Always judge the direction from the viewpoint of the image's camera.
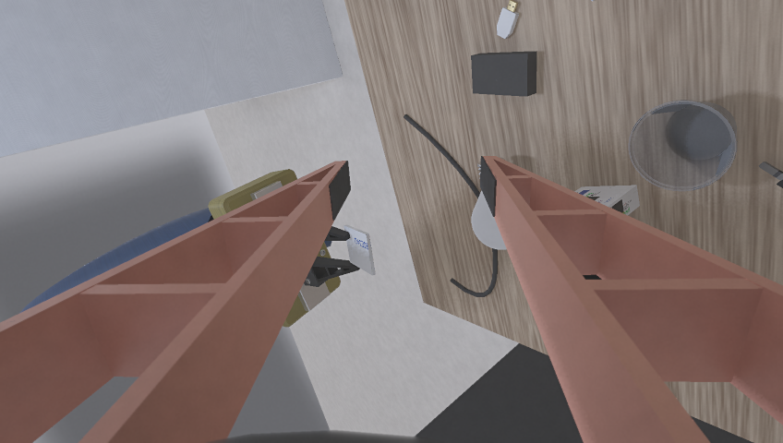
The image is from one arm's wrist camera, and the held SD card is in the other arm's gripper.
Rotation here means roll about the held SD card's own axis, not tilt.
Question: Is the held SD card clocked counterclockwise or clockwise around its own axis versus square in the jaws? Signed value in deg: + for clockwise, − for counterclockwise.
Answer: 12
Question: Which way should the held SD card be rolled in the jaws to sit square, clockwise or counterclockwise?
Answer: Counterclockwise
